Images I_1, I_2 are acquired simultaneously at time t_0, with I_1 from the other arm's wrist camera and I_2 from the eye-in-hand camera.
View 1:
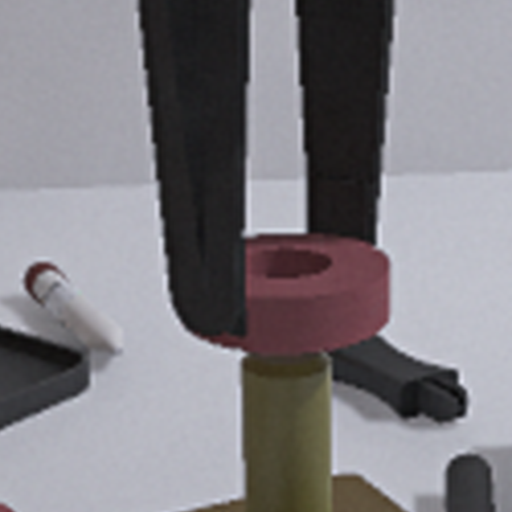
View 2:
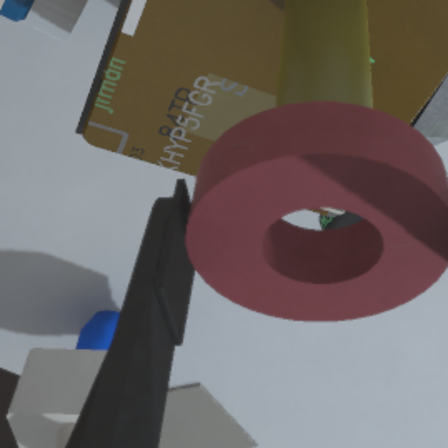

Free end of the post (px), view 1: [285, 351]
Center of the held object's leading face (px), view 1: [285, 316]
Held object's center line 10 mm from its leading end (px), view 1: [284, 265]
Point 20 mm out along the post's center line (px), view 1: [284, 251]
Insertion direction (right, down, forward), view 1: [0.02, 0.93, 0.38]
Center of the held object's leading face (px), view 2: [323, 193]
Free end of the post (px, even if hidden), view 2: [323, 160]
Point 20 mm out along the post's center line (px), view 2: [322, 260]
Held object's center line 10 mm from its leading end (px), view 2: [322, 245]
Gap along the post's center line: 7.2 mm
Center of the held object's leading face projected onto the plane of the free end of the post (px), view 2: [323, 160]
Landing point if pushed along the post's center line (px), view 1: [285, 351]
